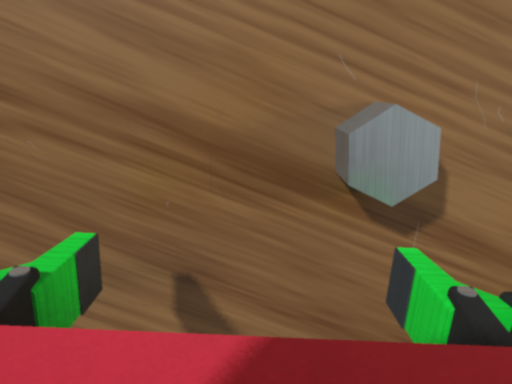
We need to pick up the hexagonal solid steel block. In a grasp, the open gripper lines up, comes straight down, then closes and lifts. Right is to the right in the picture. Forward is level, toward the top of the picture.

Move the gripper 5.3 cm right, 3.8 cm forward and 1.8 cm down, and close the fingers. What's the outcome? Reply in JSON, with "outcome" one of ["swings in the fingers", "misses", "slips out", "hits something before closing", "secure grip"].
{"outcome": "secure grip"}

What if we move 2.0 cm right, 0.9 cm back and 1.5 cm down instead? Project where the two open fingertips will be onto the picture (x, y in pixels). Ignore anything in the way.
[168, 265] and [424, 276]

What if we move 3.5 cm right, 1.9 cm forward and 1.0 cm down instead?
[202, 202] and [479, 215]

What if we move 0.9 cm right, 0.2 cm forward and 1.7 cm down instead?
[141, 236] and [398, 248]

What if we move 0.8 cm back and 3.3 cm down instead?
[133, 243] and [361, 253]

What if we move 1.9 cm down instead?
[119, 240] and [373, 252]

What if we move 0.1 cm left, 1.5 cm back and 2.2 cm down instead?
[123, 271] and [364, 281]
